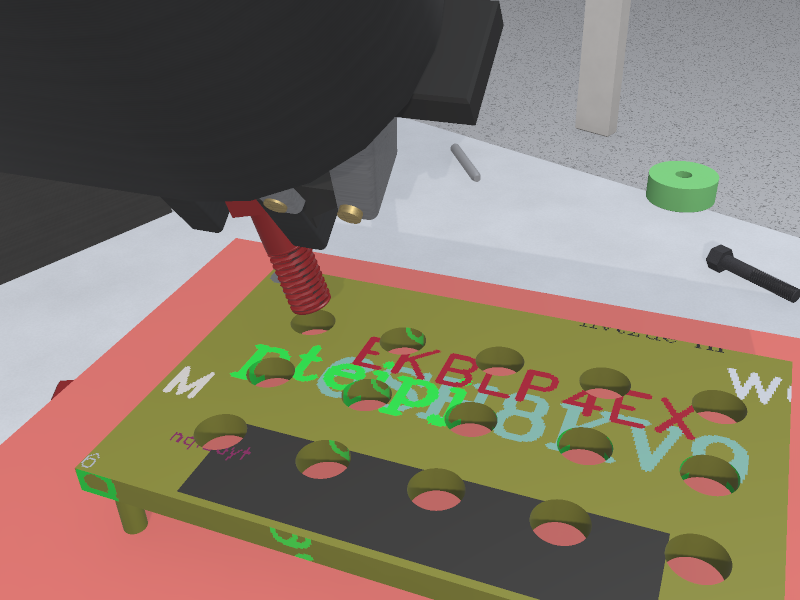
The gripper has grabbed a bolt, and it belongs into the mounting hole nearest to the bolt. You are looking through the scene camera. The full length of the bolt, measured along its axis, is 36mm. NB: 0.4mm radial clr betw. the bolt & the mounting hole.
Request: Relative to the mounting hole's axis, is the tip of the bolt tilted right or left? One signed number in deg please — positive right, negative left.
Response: 15
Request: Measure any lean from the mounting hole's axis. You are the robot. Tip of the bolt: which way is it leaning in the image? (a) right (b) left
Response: a
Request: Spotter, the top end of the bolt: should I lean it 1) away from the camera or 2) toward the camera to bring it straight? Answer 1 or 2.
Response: 2
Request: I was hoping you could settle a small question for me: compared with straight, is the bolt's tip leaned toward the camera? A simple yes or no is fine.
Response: Yes
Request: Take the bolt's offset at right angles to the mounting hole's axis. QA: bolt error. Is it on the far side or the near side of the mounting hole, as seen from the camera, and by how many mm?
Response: Near side, 3 mm
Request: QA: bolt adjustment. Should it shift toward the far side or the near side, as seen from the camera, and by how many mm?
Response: Far side, 3 mm
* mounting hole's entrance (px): (313, 322)
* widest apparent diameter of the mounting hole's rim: 45 px
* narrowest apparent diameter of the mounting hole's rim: 25 px
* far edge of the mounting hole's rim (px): (311, 309)
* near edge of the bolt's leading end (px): (312, 313)
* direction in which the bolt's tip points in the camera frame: [0.30, 0.83, 0.48]
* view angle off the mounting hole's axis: 56 degrees
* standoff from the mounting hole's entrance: 7 mm
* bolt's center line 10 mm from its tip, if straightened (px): (307, 266)
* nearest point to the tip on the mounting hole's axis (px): (310, 297)
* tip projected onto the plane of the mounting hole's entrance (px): (314, 328)
